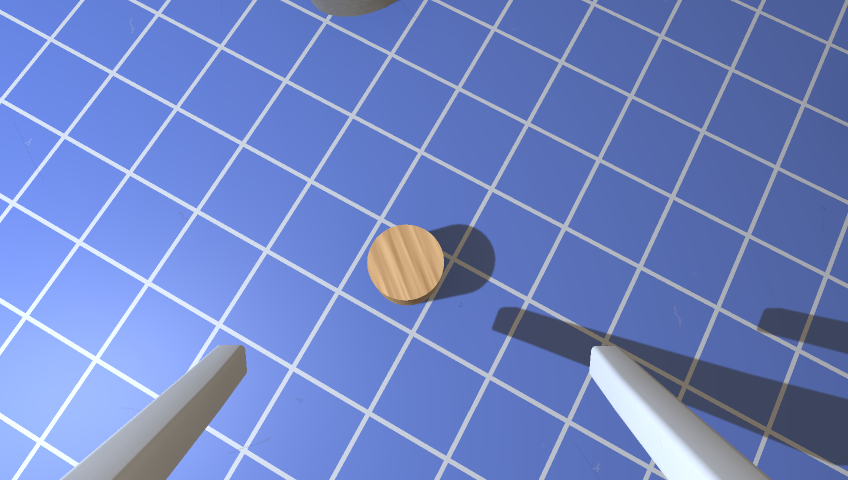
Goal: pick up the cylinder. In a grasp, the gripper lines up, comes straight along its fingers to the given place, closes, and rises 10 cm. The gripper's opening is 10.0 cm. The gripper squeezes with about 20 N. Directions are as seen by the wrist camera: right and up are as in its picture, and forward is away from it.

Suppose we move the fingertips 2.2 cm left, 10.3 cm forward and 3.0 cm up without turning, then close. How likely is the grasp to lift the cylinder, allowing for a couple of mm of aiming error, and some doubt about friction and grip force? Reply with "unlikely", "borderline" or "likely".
likely
